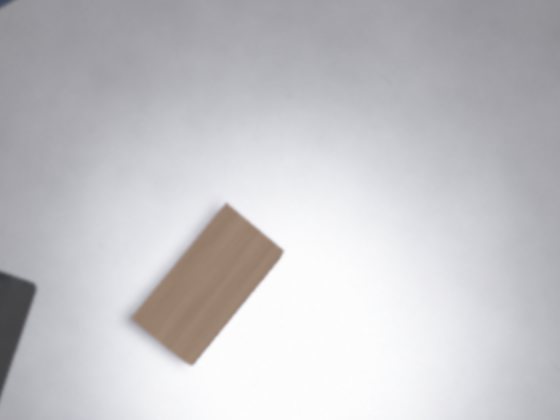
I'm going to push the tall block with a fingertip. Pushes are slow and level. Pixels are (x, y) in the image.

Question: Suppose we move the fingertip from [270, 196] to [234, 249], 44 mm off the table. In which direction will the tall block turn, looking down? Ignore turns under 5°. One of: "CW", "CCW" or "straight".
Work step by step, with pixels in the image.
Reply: In the image, it goes mostly down.
The center of mass is at [209, 287].
The push's line passes through the center of mass.
Pushing down, through the center of mass, slides it with almost no turn.
Answer: straight
